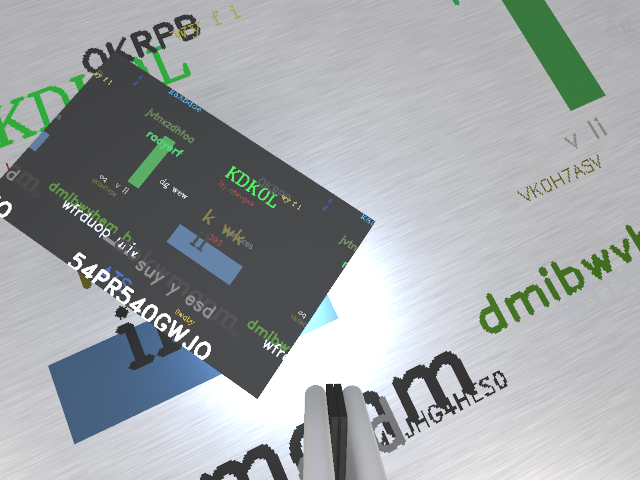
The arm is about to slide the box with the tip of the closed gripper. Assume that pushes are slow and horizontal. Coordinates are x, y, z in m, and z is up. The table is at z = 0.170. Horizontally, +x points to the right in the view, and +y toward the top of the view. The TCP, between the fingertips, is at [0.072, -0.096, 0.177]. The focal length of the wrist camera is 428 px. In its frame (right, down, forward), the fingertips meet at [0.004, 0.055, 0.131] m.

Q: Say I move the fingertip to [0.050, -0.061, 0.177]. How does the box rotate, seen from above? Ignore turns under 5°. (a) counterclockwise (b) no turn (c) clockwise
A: b

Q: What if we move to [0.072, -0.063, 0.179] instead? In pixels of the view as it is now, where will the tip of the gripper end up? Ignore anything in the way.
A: [334, 312]

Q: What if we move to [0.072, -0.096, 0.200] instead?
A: [338, 438]

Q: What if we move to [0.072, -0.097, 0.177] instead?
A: [332, 422]
